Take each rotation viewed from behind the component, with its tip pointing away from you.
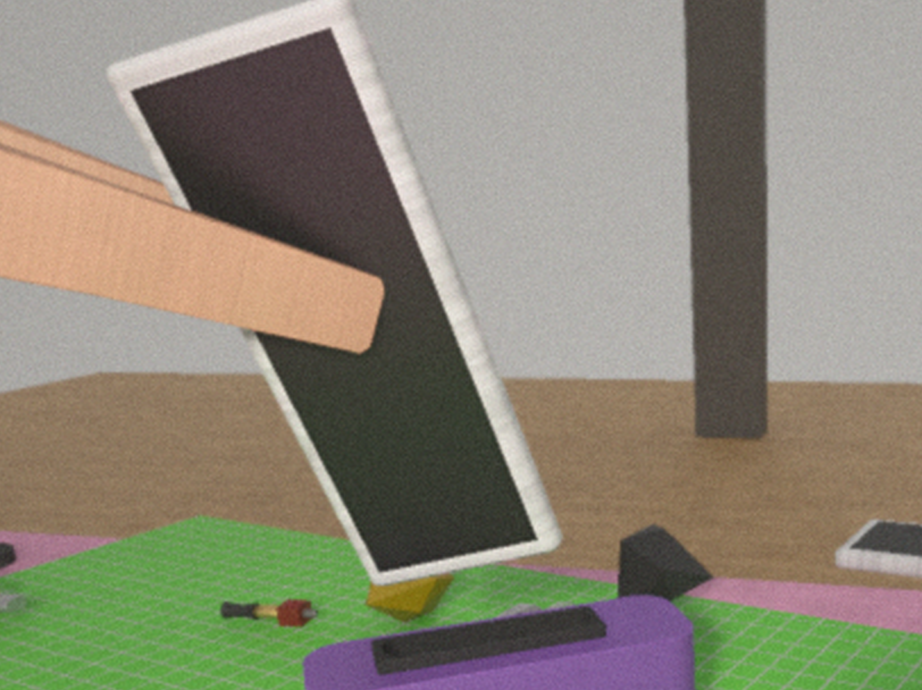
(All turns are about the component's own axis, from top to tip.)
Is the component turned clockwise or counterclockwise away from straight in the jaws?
clockwise
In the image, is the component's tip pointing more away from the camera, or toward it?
away
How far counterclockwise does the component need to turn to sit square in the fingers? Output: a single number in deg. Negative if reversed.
25
